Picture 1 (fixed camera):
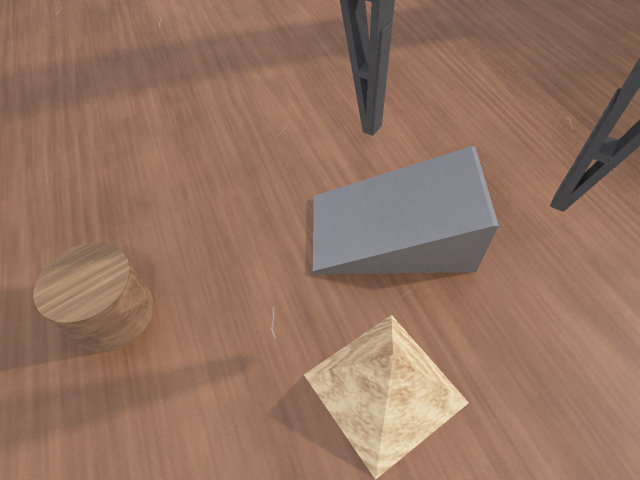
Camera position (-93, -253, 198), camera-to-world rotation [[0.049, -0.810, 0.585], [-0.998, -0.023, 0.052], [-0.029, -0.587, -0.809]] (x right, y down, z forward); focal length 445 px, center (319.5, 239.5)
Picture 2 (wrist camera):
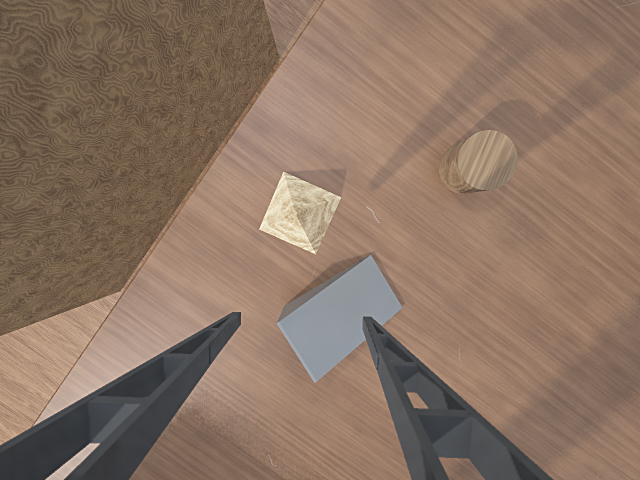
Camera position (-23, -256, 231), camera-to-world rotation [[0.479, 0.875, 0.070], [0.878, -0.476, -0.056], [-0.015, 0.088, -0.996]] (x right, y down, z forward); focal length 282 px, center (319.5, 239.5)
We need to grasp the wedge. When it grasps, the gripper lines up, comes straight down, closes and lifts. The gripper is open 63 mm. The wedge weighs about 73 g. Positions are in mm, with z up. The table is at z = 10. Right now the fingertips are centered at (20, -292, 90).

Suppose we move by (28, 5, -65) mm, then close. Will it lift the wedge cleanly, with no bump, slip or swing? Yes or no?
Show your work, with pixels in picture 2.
Open fingertips: (290, 315) and (374, 318)
Their height above the table: 15 mm
Way in: a finger hits the wedge at (285, 331).
Answer: No

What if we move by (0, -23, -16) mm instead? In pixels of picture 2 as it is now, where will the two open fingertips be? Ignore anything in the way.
(215, 326) and (323, 330)

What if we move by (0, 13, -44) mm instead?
(277, 285) and (370, 288)

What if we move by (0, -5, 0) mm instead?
(233, 322) and (354, 326)

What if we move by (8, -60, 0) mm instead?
(152, 383) and (269, 387)
